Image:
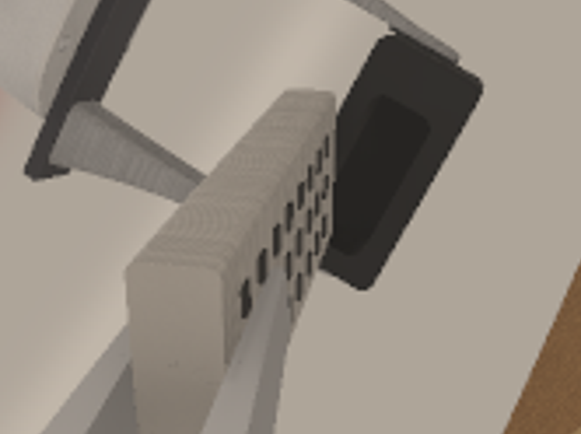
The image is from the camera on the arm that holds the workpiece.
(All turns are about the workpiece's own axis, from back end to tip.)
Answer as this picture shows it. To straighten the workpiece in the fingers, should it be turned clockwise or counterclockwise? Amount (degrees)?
4° counterclockwise

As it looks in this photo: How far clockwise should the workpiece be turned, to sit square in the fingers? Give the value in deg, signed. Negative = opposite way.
-4
